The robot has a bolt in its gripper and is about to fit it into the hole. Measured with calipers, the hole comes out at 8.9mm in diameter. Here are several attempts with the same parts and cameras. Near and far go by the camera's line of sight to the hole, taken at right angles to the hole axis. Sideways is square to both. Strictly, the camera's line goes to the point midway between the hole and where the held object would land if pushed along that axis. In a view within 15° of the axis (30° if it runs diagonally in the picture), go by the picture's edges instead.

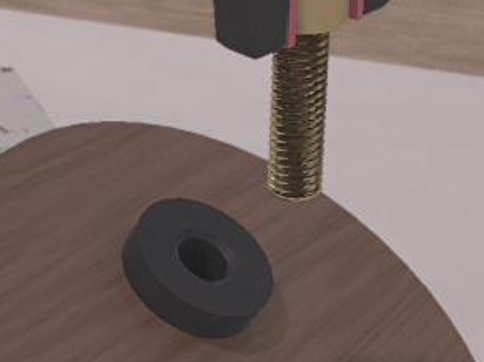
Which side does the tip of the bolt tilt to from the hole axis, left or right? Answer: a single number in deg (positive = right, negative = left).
29
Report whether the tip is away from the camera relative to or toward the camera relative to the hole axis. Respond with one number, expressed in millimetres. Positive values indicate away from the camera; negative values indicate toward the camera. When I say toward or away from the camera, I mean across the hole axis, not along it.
-2
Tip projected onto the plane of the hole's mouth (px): (226, 280)
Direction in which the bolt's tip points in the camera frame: [0.02, 0.88, 0.47]

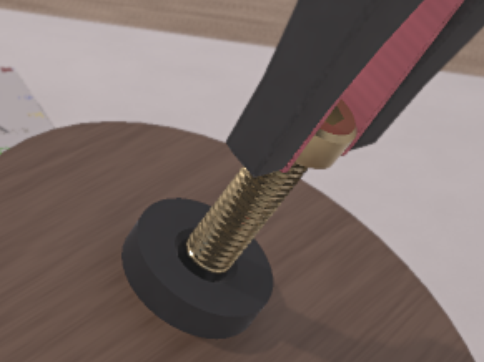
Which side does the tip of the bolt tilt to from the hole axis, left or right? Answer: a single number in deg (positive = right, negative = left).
-2
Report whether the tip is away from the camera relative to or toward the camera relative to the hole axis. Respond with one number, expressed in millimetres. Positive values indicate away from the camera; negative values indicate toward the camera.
0
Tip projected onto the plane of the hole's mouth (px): (205, 256)
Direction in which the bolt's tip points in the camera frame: [-0.46, 0.67, 0.58]

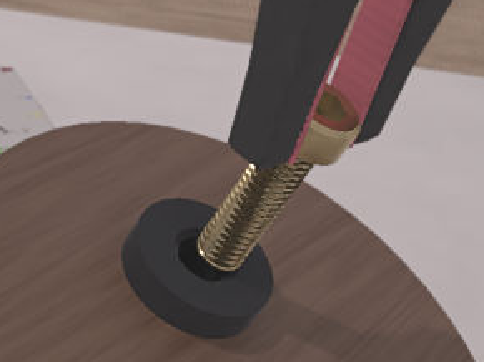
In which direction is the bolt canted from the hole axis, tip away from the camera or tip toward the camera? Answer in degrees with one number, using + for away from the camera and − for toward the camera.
0
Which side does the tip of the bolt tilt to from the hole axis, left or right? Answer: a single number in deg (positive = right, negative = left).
0
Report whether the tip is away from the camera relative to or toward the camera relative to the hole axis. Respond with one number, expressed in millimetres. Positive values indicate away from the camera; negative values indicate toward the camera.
2
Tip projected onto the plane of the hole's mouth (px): (217, 253)
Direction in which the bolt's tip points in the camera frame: [-0.43, 0.69, 0.59]

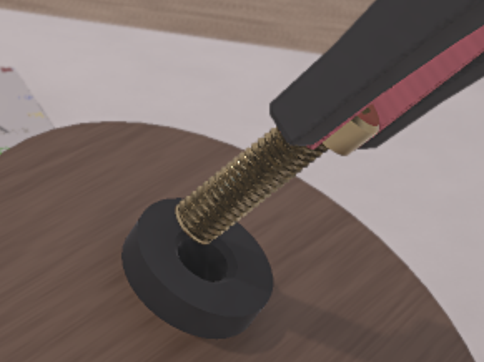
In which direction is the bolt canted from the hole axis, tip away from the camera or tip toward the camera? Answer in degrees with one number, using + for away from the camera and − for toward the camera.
-11
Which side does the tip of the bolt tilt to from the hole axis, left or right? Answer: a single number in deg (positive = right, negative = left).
-15
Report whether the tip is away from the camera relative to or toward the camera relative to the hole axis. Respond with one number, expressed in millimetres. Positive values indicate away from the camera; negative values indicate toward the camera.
0
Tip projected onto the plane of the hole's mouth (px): (182, 238)
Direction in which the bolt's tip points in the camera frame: [-0.69, 0.59, 0.43]

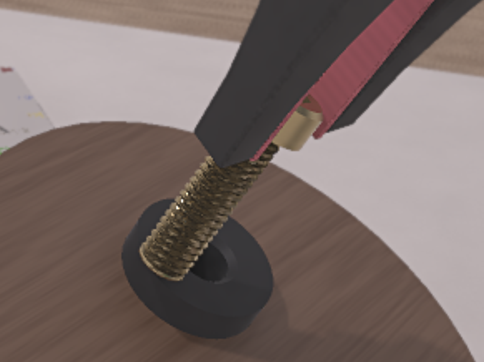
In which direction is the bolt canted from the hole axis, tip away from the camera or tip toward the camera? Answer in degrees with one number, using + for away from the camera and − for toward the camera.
-18
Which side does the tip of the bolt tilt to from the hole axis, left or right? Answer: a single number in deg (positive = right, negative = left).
-2
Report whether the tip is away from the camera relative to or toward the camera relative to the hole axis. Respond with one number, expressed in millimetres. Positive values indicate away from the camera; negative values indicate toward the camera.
-11
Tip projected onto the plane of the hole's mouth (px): (152, 274)
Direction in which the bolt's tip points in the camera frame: [-0.55, 0.77, 0.32]

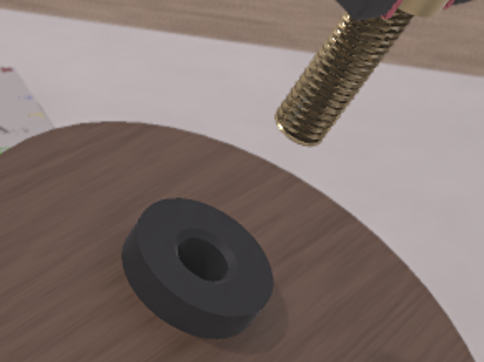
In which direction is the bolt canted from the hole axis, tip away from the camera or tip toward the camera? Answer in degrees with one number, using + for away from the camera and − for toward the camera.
0
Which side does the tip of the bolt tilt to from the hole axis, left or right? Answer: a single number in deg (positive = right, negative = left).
0
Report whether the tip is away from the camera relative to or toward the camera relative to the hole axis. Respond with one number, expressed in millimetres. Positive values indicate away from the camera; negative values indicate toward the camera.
0
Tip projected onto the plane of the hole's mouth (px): (206, 255)
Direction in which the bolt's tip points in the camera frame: [-0.43, 0.69, 0.59]

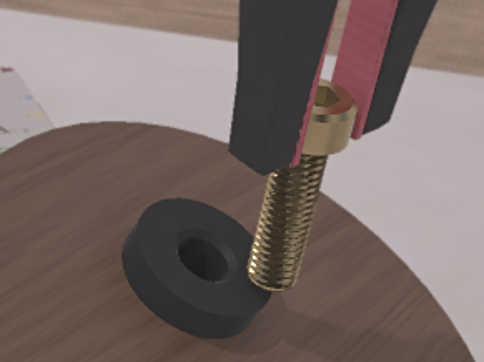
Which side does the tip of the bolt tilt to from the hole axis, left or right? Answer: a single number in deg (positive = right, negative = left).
19
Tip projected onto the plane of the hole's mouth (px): (264, 285)
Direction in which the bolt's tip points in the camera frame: [-0.14, 0.84, 0.53]

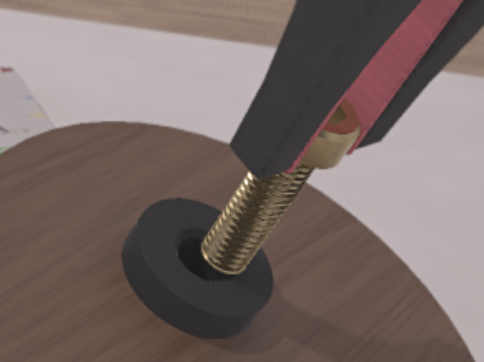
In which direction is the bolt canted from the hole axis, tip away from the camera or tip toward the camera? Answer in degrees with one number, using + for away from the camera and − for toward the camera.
1
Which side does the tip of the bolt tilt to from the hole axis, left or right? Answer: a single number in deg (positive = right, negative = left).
1
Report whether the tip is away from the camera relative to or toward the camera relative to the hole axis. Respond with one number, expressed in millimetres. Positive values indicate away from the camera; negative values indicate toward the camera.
2
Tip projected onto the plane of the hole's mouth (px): (221, 258)
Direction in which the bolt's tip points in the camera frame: [-0.40, 0.69, 0.61]
